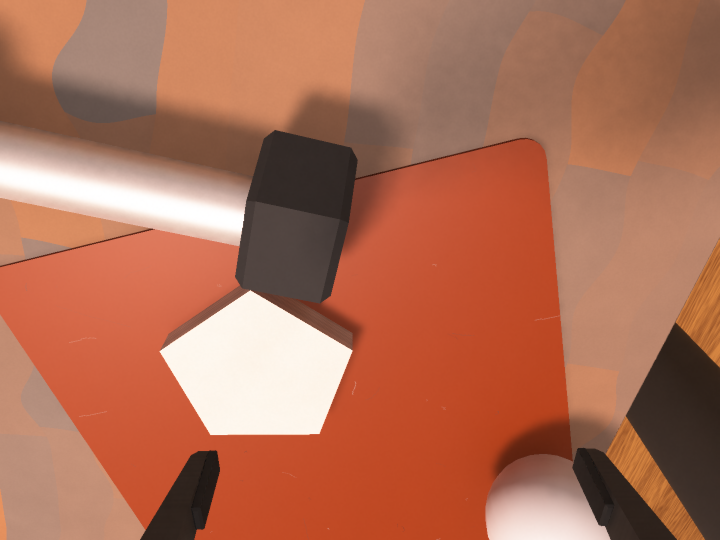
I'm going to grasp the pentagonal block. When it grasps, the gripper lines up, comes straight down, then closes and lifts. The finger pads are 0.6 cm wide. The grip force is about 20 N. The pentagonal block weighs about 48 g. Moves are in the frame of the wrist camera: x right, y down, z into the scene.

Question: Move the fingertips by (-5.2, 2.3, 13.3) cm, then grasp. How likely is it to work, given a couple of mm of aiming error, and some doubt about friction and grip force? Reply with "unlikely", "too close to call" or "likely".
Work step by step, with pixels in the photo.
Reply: Open fingertips: (183, 407) and (346, 406)
Their height above the table: 0.6 cm
Way in: clear.
The fingers overlap it by 0.7 cm from their tips.
Width at the pads: 5.7 cm
Once gripped, the pads press on it about 20° from head-on.
Weight: about 48 g
Center of mass: (261, 366), 2.4 cm horizontally from the middle of where it's gripped
The pads can hold that.
Answer: likely
